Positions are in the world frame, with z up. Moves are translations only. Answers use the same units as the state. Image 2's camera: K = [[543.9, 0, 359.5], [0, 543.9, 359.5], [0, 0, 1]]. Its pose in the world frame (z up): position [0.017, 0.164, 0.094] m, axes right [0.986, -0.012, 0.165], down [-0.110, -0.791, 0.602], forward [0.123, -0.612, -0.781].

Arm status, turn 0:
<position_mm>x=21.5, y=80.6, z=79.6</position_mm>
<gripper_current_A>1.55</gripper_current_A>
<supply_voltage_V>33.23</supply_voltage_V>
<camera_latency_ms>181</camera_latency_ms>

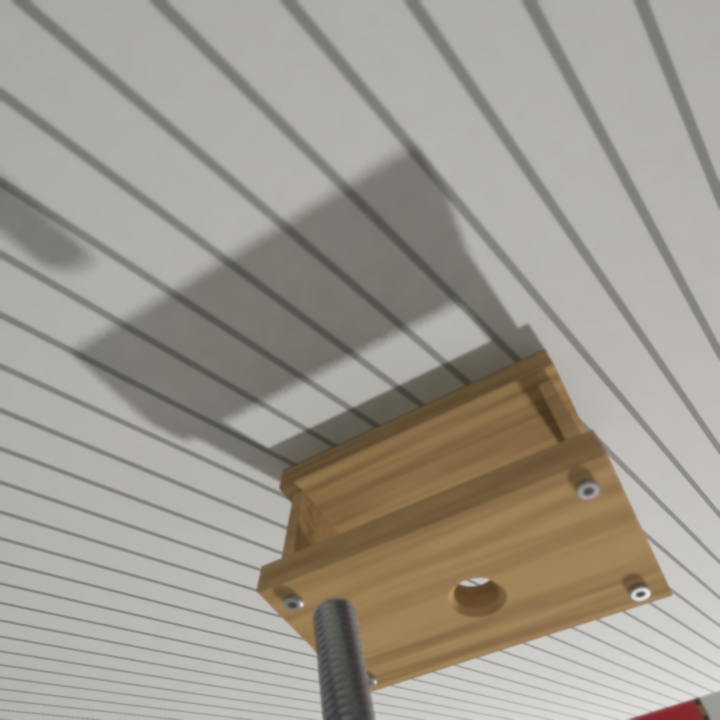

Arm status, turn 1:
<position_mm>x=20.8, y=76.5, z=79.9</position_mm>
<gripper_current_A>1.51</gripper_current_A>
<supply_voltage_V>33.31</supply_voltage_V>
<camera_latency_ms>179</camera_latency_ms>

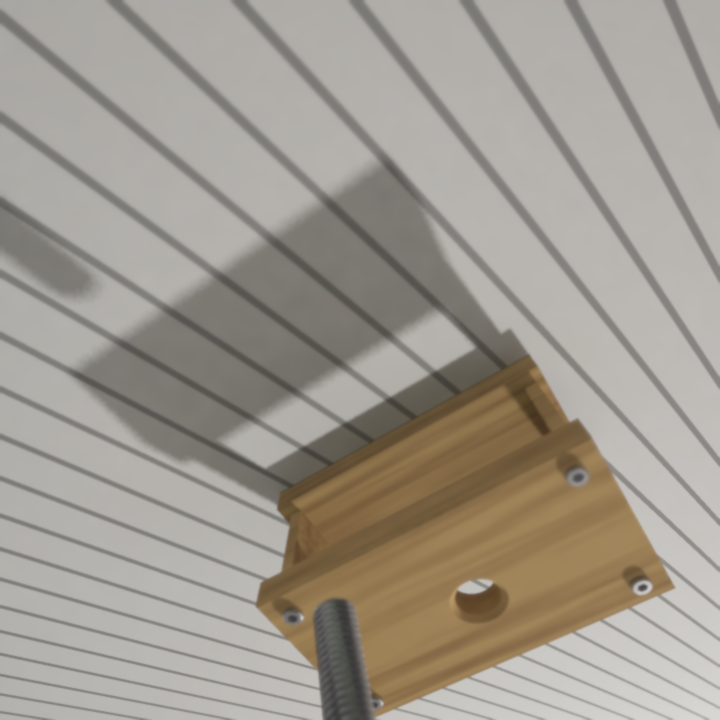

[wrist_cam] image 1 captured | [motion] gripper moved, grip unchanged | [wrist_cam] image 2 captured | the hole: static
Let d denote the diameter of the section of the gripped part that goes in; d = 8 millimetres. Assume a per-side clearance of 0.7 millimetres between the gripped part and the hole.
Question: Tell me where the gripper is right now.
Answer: x=20.8, y=76.5, z=79.9

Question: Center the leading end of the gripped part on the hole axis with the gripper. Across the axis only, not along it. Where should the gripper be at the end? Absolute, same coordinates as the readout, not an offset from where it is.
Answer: x=48.4, y=70.3, z=86.1
